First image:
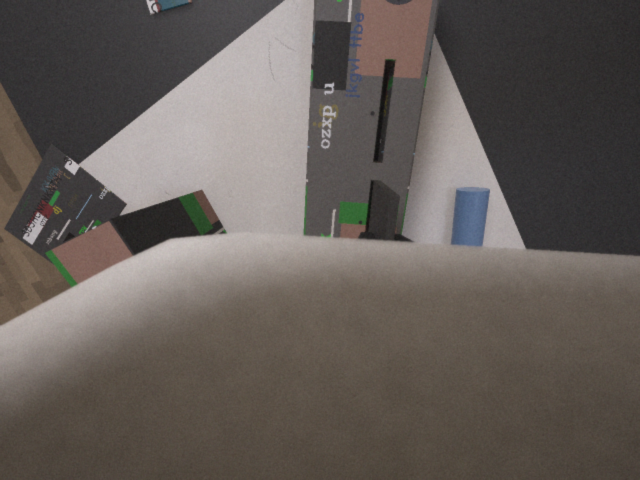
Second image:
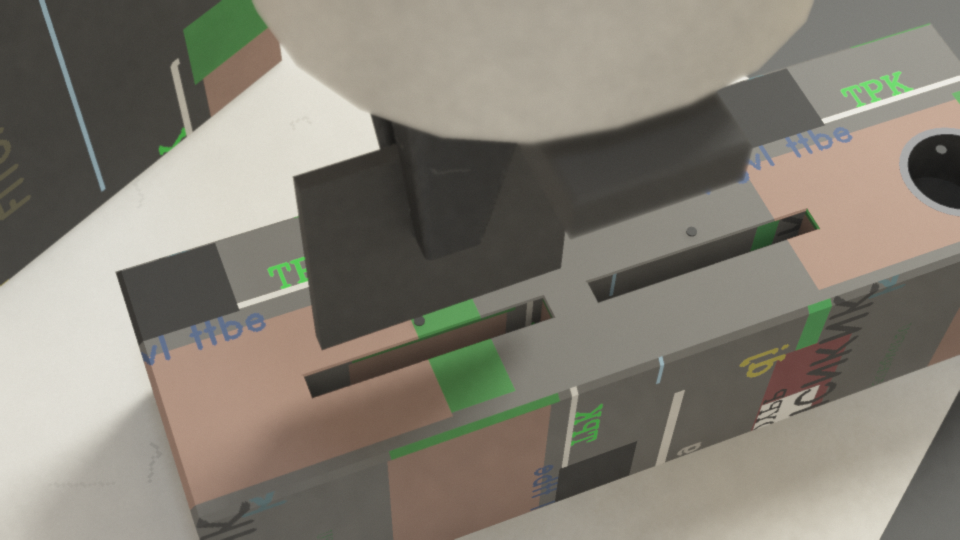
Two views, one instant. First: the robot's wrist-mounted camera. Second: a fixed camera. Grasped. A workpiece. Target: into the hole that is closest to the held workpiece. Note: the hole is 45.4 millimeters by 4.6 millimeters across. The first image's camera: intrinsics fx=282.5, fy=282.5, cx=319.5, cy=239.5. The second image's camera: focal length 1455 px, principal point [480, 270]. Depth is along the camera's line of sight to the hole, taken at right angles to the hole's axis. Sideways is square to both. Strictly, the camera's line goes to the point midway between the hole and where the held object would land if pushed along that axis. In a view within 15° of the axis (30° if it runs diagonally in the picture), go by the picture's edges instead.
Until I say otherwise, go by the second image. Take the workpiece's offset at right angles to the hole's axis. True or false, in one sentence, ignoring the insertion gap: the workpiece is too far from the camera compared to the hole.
True, it is too far from the camera.
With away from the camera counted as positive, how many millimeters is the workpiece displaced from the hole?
1.5 mm
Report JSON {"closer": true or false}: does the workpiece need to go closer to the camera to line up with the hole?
{"closer": true}
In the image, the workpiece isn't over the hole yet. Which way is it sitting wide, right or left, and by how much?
Right, 1.9 mm
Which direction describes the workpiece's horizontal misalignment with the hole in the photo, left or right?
Right
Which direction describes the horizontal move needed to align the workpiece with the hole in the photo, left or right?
Left
